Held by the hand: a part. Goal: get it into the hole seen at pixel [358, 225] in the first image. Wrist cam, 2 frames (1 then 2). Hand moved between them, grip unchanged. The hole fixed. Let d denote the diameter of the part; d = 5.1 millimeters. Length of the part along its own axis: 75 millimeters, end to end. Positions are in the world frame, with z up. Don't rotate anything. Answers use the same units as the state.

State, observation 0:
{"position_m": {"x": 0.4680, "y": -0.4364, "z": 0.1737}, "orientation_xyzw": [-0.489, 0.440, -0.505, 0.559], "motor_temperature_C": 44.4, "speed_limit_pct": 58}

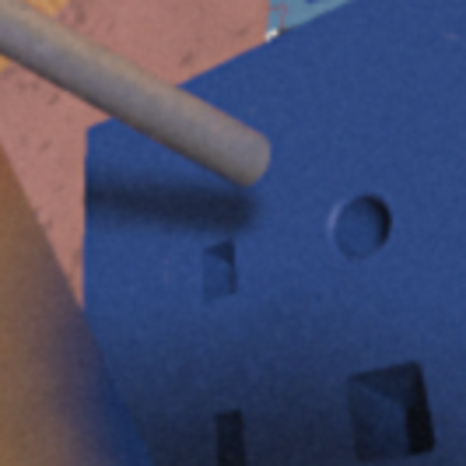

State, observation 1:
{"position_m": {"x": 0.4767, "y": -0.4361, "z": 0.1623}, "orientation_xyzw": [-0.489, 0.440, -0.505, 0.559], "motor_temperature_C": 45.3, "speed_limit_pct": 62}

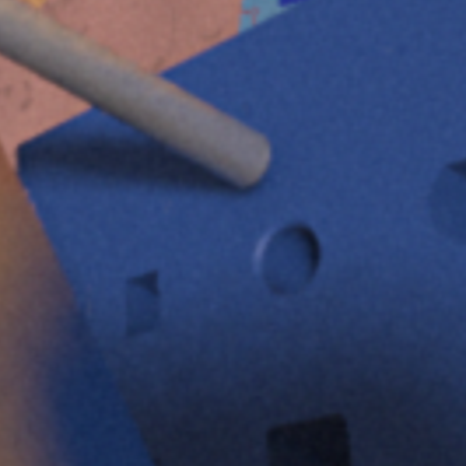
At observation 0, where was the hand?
{"x": 0.4680, "y": -0.4364, "z": 0.1737}

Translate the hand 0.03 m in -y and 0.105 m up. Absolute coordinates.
{"x": 0.4767, "y": -0.4661, "z": 0.2673}
